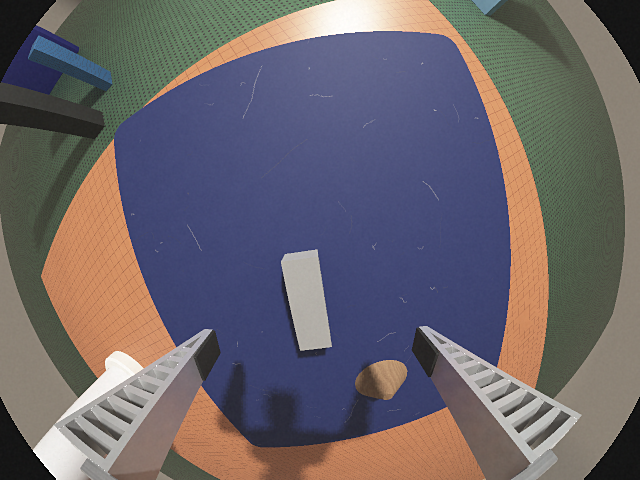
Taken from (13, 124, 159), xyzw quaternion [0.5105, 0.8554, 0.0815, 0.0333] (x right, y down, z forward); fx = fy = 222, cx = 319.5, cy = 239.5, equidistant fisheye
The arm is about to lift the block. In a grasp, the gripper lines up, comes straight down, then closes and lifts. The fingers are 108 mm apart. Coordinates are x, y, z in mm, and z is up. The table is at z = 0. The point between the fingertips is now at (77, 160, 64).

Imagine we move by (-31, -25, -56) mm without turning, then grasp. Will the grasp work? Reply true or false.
true

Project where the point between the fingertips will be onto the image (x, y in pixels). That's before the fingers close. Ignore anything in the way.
(304, 250)
